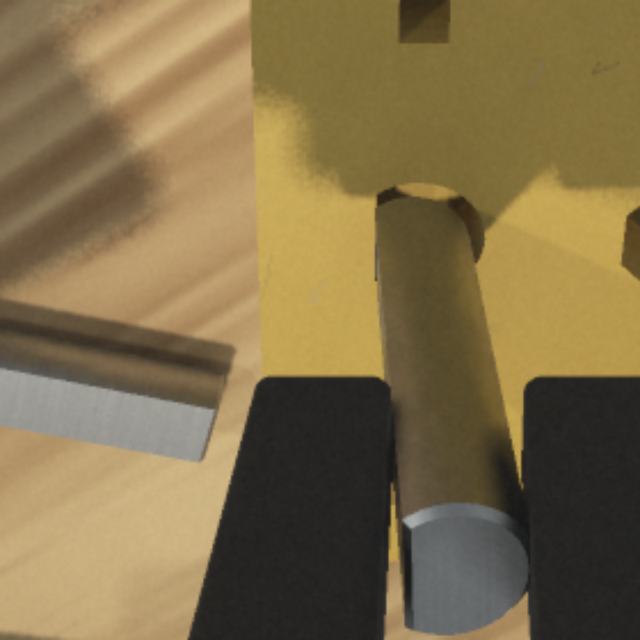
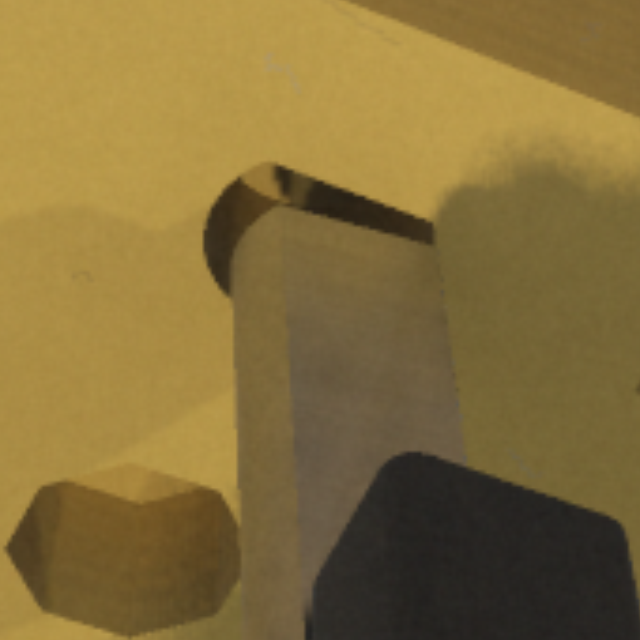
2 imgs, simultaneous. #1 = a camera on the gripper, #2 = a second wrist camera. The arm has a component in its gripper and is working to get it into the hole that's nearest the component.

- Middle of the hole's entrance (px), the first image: (417, 238)
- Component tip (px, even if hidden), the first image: (409, 246)
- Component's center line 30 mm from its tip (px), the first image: (442, 496)
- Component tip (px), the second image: (334, 258)
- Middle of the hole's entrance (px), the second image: (319, 243)
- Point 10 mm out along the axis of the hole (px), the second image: (319, 377)
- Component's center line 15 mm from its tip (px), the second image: (354, 494)
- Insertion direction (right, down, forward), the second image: [-0.03, -0.51, 0.86]
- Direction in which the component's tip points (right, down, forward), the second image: [-0.08, -0.59, 0.80]
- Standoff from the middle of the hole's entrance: 1.7 mm
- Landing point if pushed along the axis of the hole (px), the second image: (334, 237)
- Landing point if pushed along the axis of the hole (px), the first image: (409, 234)
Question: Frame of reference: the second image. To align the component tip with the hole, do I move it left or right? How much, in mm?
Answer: Left, 0.8 mm
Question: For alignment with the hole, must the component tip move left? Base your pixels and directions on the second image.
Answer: Yes
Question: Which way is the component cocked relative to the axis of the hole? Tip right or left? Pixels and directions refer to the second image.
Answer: Left
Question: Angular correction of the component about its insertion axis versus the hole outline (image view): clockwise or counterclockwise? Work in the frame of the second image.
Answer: clockwise
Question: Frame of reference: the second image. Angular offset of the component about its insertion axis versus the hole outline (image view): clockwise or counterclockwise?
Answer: counterclockwise
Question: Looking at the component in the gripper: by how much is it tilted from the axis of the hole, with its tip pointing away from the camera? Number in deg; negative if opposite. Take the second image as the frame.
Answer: -6
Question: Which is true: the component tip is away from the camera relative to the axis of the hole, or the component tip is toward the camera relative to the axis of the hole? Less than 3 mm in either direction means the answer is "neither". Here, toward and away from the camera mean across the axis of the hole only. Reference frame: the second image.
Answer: neither
